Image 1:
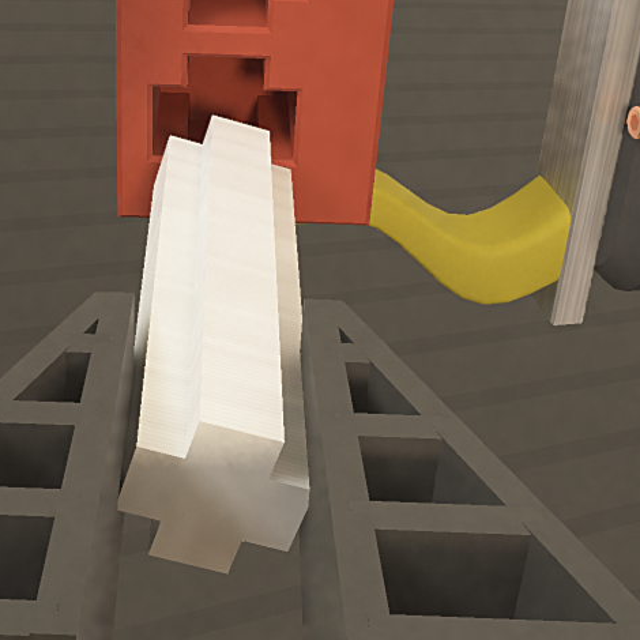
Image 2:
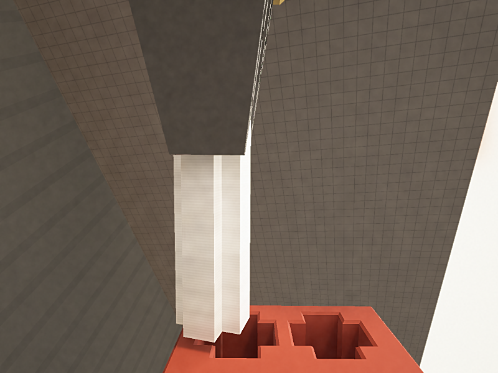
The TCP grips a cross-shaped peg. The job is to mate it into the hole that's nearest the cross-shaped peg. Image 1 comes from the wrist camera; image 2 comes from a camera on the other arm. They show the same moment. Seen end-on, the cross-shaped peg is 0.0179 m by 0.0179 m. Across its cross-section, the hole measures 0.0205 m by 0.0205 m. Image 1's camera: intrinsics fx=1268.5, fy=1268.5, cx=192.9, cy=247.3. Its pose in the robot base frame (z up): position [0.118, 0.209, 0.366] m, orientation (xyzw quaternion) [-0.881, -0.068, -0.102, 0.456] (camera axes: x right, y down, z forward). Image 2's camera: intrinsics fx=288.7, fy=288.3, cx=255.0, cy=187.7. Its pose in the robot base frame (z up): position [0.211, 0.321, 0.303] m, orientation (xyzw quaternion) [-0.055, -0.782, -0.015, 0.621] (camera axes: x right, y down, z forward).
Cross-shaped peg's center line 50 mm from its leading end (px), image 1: (216, 389)
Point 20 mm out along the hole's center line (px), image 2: (238, 260)
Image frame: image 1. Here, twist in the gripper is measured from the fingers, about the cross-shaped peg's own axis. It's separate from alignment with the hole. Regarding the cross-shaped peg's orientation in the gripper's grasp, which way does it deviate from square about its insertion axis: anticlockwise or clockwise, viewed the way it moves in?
Clockwise
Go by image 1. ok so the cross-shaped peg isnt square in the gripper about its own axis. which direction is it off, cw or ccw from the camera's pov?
cw
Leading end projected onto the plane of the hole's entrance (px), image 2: (213, 331)
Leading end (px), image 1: (222, 177)
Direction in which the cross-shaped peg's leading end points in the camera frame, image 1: [0.03, -0.51, 0.86]
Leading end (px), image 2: (213, 320)
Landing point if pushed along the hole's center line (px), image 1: (222, 167)
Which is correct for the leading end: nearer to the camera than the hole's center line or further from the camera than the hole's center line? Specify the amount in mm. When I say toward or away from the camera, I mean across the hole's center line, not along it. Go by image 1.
Further, 7 mm
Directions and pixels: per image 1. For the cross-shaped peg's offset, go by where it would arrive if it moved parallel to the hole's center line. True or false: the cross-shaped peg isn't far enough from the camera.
False
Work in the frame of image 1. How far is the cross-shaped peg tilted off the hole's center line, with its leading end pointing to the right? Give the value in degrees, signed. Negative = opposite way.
0
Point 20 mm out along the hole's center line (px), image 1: (222, 192)
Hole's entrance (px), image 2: (237, 331)
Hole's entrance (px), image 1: (223, 126)
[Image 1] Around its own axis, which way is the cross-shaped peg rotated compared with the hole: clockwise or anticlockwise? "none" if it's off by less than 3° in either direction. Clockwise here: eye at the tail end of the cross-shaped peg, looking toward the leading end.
Clockwise
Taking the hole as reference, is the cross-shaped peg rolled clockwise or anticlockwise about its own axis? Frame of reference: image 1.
Clockwise
